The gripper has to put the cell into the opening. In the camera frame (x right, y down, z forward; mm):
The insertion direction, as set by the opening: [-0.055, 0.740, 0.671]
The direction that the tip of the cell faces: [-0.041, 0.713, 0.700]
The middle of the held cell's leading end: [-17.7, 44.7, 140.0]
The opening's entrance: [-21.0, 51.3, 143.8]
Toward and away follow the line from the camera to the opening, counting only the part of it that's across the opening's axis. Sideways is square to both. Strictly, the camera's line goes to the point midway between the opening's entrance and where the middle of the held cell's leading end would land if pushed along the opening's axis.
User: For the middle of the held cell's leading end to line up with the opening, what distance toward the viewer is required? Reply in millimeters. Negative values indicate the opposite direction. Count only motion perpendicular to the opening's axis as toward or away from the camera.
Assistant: 1
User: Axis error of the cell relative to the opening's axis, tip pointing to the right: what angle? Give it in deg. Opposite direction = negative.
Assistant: 1
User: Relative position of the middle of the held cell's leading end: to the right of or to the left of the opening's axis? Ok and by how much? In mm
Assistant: Right, 3 mm
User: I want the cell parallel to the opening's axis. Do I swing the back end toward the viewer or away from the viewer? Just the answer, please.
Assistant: Away
